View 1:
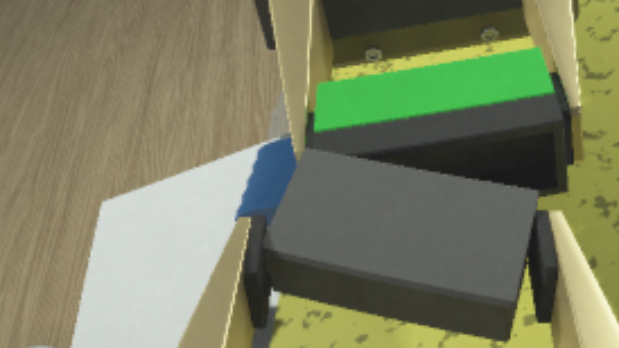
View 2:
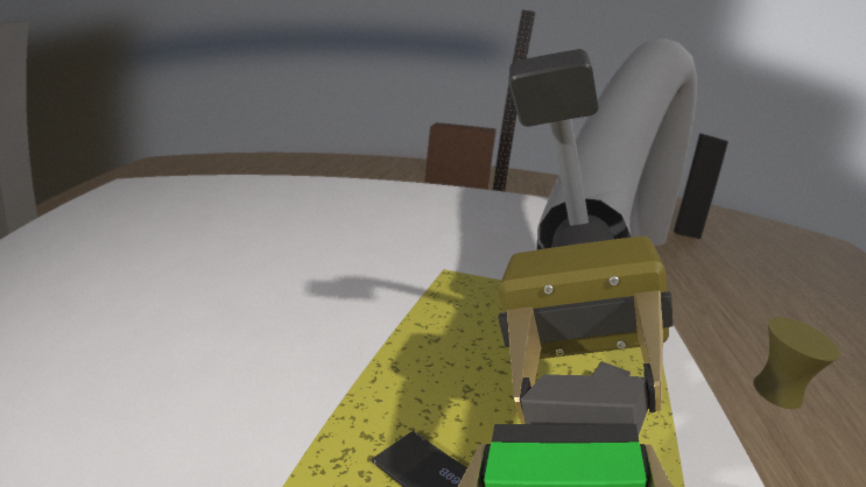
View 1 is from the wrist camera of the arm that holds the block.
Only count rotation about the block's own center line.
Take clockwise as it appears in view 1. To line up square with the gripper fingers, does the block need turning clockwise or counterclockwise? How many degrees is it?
Clockwise, 2°
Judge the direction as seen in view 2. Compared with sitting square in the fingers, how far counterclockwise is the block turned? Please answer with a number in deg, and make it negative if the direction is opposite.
-2
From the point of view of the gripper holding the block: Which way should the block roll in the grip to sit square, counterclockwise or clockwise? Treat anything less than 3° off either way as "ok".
ok
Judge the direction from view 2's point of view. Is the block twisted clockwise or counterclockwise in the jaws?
Clockwise
